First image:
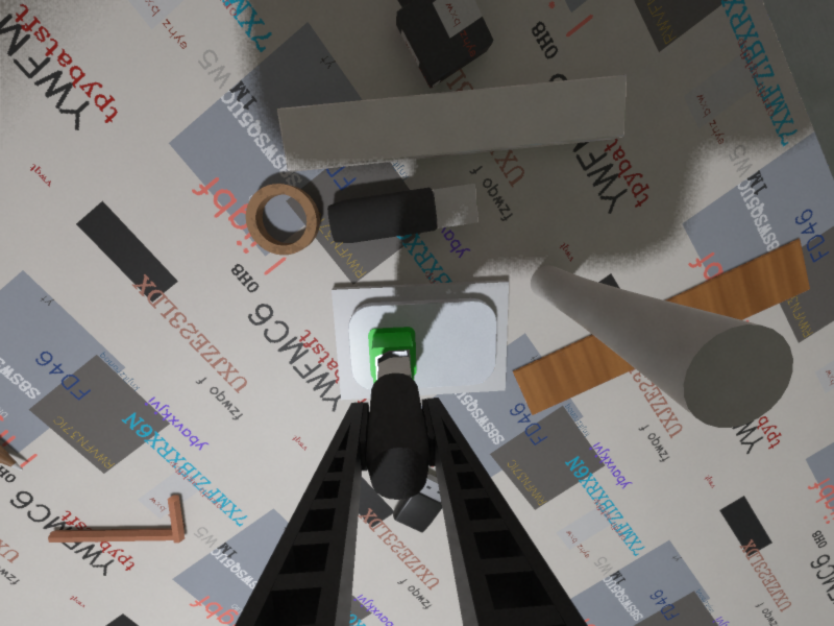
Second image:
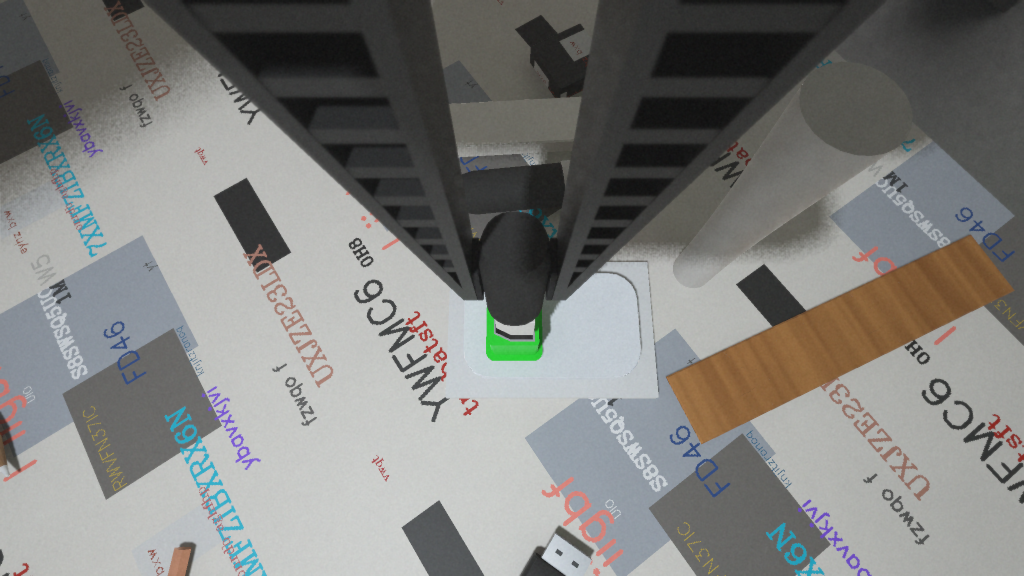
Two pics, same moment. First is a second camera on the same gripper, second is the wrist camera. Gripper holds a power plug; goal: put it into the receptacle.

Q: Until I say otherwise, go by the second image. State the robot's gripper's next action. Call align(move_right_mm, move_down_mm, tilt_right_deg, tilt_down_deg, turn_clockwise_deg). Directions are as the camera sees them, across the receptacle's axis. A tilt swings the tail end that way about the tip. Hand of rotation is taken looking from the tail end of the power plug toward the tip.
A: align(-0.1, 0.1, 0, 0, 0)
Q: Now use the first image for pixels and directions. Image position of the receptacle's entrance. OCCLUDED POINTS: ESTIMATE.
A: (393,370)
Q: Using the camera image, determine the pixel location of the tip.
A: (394,375)
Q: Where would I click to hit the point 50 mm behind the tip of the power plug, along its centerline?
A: (397,455)
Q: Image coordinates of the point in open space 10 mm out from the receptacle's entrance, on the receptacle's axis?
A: (393,381)
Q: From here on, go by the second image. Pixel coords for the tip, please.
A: (514,312)
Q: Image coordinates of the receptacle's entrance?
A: (514,316)
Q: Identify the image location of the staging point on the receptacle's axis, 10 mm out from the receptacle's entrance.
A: (514,308)
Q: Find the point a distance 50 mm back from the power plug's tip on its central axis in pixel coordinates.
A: (514,255)
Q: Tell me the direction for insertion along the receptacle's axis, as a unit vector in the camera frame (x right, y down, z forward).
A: [0.00, 0.31, 0.95]
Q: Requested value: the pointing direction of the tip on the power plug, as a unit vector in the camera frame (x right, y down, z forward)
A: [0.00, 0.31, 0.95]
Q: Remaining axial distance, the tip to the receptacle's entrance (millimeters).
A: 5.2 mm
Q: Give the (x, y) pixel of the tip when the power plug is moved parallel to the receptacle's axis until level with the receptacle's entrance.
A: (514,316)
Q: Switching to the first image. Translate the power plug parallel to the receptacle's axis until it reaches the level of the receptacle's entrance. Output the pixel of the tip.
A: (393,370)
